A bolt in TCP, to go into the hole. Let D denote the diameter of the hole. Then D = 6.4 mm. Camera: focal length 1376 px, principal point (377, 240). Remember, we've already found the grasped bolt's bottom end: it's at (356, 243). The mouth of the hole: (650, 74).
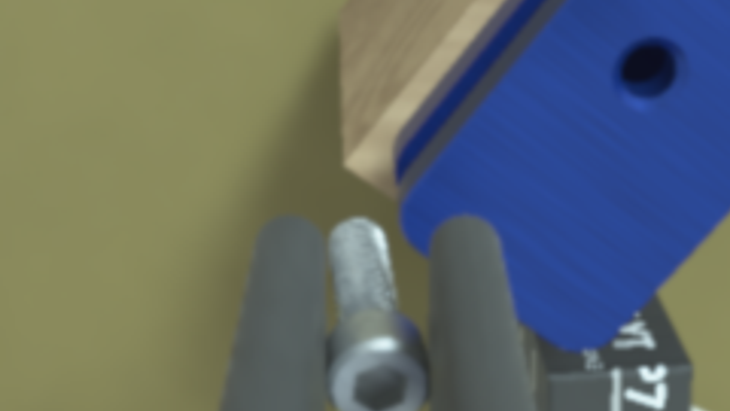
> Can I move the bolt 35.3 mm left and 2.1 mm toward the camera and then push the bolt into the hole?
Not yet. That move goes the wrong way. Tilt the bolt's tail end 4 degrees toward the camera, pivoting on its tip. Move the bolt 35.3 mm right and 2.1 mm toward the camera. Then slide it straight in.
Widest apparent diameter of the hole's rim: 60 px
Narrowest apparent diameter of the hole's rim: 54 px
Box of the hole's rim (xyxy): [621, 46, 679, 102]
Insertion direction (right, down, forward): [-0.03, -0.41, 0.91]
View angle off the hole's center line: 22 degrees
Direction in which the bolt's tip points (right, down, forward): [-0.09, -0.46, 0.88]
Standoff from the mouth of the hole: 13.4 mm
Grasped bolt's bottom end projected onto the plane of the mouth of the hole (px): (354, 194)
